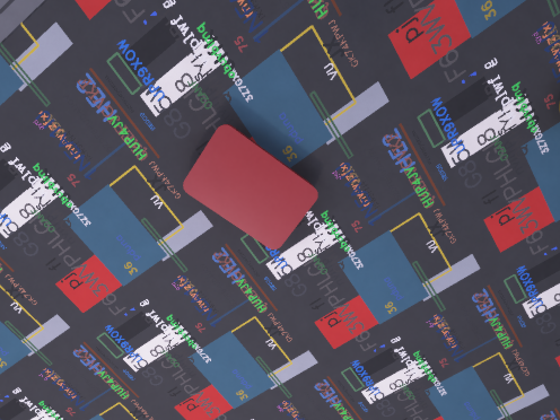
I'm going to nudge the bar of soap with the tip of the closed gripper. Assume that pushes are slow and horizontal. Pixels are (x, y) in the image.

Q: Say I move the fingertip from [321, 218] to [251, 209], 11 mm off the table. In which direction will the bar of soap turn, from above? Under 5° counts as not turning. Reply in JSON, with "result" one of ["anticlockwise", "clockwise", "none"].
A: {"result": "clockwise"}
